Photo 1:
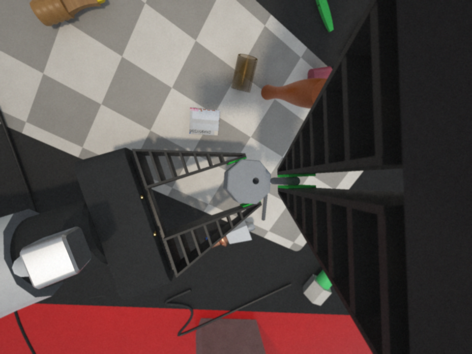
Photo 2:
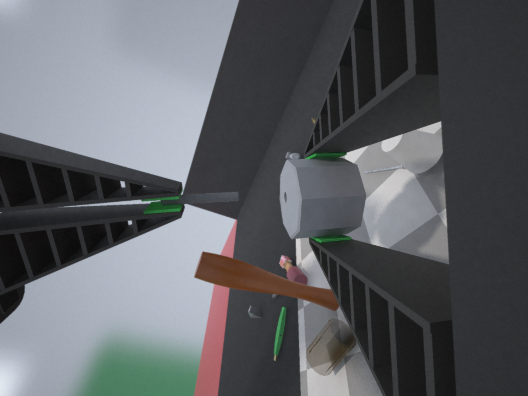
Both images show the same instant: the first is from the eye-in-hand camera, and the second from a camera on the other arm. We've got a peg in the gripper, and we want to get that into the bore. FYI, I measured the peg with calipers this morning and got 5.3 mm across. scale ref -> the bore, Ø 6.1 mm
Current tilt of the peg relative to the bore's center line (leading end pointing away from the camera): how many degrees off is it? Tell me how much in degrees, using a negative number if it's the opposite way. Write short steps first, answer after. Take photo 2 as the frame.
If it were straight, the peg would be seen about 87° from end-on
It's seen about 87° from end-on
Its tail end leans 87 - 87 = 0°
So: 0

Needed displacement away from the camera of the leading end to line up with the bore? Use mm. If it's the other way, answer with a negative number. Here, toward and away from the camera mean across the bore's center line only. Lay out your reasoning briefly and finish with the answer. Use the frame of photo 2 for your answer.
Photo 2: leading end at x=239, y=196, bore at x=285, y=197
Photo 1: leading end at x=272, y=180, bore at x=255, y=180
Let g be the gap along the axis, d the offset away from photo 2's camera, and s the offset downward in photo 2
s ≈ -2.2 mm
In photo 2 it looks 26.7 mm out along the axis: 0.97 g + 0.24 d = 26.7
In photo 1 it looks 13.6 mm out along the axis: 0.26 g + 0.91 d - 0.31 s = 13.6
Solving: g = 25.8 mm, d = 6.8 mm
So: -6.8
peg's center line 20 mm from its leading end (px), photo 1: x=282, y=180
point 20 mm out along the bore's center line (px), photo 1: x=262, y=180
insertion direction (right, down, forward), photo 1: [-0.17, 0.02, 0.99]
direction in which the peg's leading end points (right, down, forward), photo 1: [-0.17, 0.02, 0.99]
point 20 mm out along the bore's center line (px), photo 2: x=250, y=199
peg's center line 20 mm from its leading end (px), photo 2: x=203, y=198
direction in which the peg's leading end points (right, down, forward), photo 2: [0.99, -0.06, 0.15]
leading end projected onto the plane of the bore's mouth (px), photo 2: x=282, y=193
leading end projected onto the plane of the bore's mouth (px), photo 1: x=263, y=180

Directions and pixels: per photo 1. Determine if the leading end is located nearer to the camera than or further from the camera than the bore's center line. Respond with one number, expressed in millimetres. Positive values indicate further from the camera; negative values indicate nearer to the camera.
7.2

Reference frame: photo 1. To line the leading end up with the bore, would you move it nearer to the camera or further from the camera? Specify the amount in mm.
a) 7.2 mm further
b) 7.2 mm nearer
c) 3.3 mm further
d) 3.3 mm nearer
b
